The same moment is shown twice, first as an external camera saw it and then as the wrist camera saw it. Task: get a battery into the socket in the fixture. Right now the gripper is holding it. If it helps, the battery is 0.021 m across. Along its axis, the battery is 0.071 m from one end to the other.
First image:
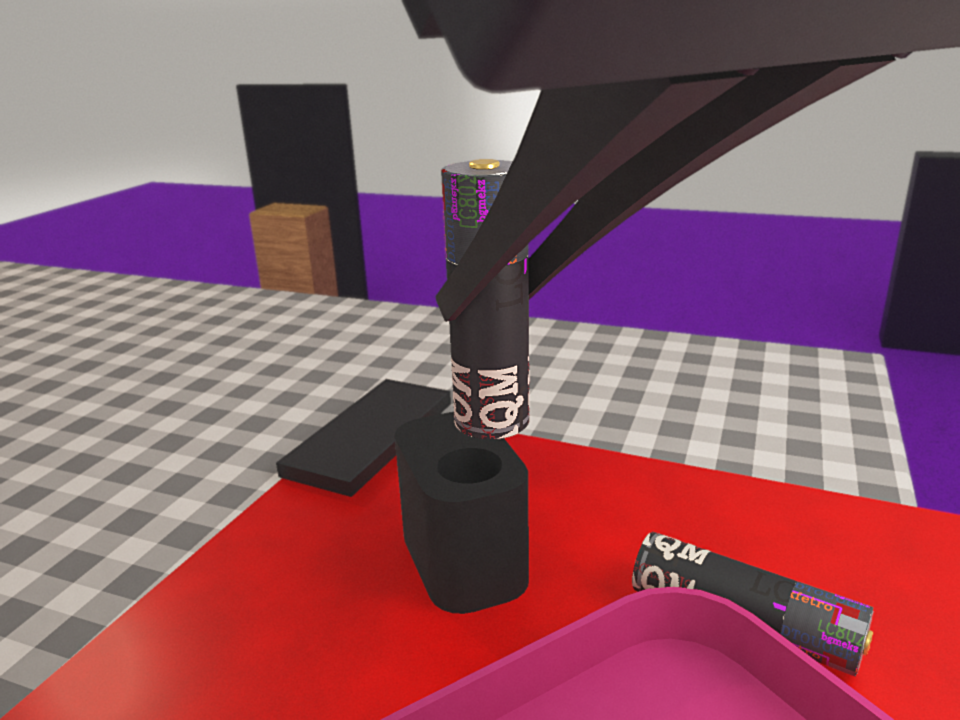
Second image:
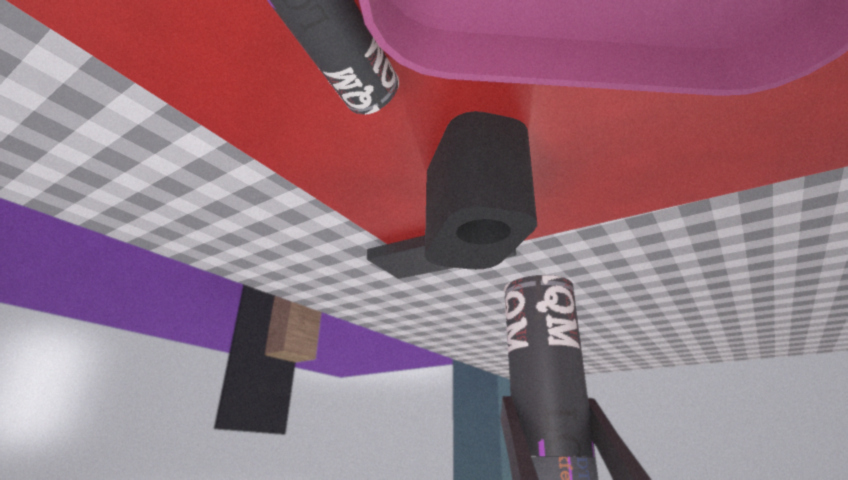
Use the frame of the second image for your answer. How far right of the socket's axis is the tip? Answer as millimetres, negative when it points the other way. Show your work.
Tip at (538, 286), socket at (483, 232)
Gap along the axis ≈ 35.1 mm
Pushed straight in, it lands at (529, 190)
Its miss has a component of 48.0 px right
Scale that way ≈ 2.7 px/mm
Offset = 48.0 / 2.7 = 17.8 mm
Final answer: 17.8

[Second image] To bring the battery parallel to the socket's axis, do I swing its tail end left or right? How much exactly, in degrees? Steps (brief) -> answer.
Tip at (538, 286)
50 mm back along its center line: (555, 465)
If it were straight, that would be at (555, 465)
The difference has a component of 0.0 px left
At about 3.91 px/mm, that's 0.0 / 3.91 = 0.0 mm
Its tail end leans asin(0.0 / 50) = 0° that way
Final answer: 0°

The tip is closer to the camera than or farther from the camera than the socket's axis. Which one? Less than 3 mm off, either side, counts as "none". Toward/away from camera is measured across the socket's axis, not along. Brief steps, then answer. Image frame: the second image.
The second image: tip at (538, 286), socket at (483, 232)
The first image: tip at (492, 420), socket at (469, 465)
Let g be the gap along the axis, d the offset away from the second image's camera, and s the offset to the right in the second image
s ≈ 17.8 mm
In the second image it looks 17.6 mm out along the axis: 0.89 g + 0.46 d - 0.02 s = 17.6
In the first image it looks 6.9 mm across the axis (right is positive): -0.68 d - 0.73 s = 6.9
Solving: g = 35.3 mm, d = -29.3 mm
Final answer: closer
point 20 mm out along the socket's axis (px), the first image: (467, 412)
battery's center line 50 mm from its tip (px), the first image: (486, 247)
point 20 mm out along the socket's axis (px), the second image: (485, 278)
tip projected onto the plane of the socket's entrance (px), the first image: (495, 524)
